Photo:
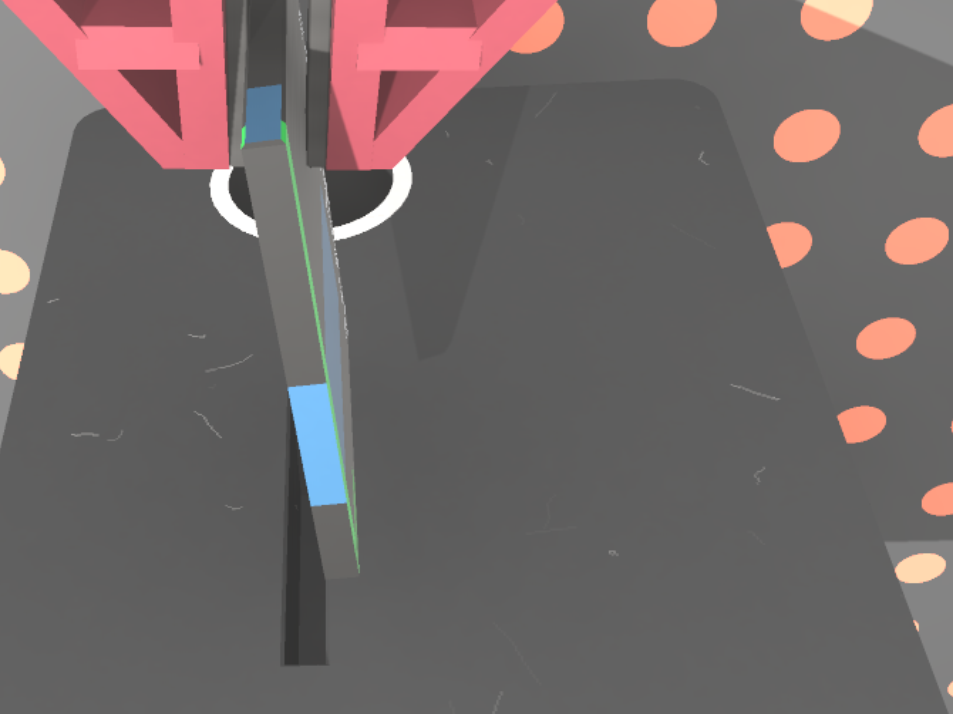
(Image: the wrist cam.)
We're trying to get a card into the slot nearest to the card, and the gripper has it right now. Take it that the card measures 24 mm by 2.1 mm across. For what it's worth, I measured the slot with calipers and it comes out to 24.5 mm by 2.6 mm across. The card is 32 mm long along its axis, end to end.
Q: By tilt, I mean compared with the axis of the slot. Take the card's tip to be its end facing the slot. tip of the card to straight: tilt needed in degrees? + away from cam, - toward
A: +2°

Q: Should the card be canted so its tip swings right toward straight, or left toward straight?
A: Left

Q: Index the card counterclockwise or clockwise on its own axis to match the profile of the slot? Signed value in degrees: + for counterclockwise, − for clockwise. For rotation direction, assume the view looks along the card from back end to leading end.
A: -1

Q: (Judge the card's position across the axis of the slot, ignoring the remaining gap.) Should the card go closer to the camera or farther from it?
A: Closer

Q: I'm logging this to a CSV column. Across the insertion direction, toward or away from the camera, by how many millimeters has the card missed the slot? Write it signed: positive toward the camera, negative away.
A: -3

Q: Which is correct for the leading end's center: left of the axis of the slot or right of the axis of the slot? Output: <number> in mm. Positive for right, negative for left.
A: 2

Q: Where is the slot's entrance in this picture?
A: [306, 509]

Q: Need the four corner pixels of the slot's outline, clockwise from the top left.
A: [290, 383], [325, 382], [325, 662], [283, 662]

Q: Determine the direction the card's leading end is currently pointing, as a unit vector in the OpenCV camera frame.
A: [0.15, 0.74, 0.65]

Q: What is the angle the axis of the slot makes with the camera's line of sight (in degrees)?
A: 40°

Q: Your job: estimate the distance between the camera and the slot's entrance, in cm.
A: 9.5 cm

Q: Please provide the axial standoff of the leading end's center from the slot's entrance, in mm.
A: 4 mm

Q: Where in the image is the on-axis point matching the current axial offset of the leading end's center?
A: [303, 474]

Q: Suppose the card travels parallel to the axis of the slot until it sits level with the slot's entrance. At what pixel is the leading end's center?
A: [339, 475]
